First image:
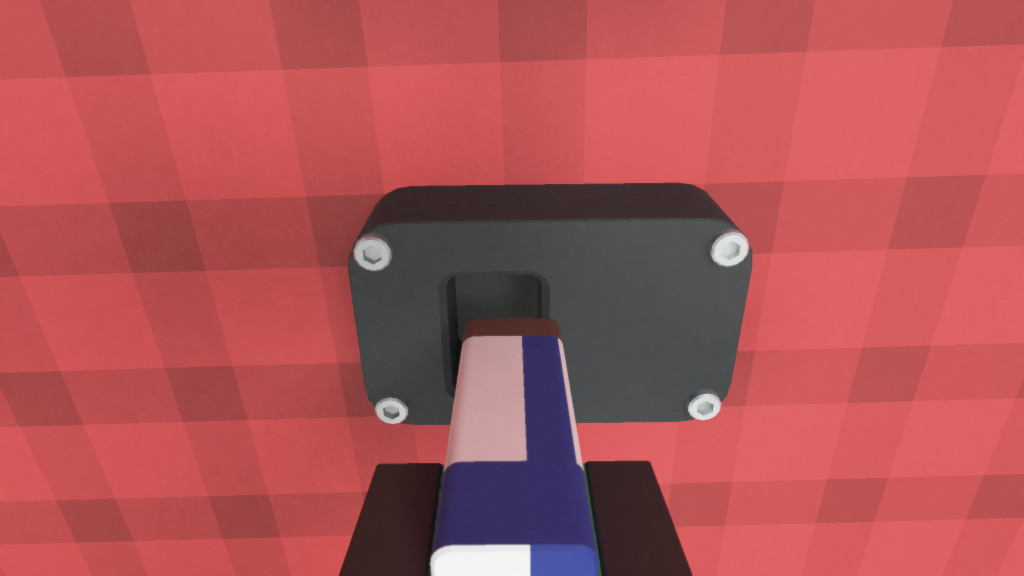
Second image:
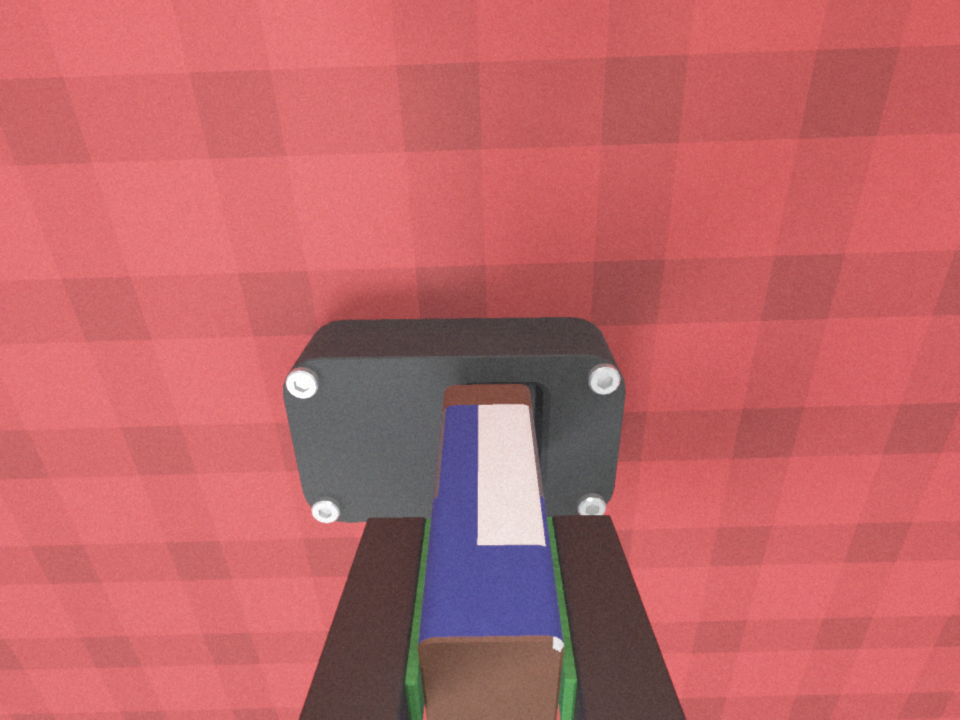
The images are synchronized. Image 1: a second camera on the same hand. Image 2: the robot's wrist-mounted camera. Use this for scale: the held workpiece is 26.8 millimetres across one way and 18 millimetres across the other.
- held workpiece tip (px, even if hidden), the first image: (512, 379)
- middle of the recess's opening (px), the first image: (495, 339)
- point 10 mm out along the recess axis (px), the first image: (494, 368)
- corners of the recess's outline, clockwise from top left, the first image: (444, 278), (542, 277), (541, 395), (452, 396)
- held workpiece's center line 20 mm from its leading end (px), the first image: (513, 442)
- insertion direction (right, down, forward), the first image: [0.00, -0.46, 0.89]
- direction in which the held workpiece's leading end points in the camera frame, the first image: [0.00, -0.39, 0.92]
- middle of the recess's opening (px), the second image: (502, 439)
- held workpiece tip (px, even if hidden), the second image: (487, 434)
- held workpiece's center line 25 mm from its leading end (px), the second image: (488, 522)
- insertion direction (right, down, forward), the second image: [0.00, -0.46, 0.89]
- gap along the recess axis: 5.9 mm
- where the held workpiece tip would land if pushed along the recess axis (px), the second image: (487, 419)
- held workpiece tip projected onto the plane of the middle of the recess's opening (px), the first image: (512, 362)
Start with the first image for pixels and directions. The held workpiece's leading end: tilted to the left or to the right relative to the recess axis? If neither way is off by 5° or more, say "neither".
neither
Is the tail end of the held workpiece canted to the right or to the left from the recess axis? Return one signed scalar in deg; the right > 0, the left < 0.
0
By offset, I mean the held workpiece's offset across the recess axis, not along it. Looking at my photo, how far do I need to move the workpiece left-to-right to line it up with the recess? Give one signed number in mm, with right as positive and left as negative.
-3.5 mm
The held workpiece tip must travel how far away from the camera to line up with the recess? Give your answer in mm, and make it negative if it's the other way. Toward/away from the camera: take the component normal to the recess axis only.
-5.3
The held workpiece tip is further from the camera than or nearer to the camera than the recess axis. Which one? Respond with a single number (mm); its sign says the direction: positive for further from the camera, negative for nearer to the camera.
5.3
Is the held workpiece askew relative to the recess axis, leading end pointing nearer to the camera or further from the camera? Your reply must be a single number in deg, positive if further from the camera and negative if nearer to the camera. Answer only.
4
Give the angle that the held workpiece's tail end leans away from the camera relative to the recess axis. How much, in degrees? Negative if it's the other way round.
-4
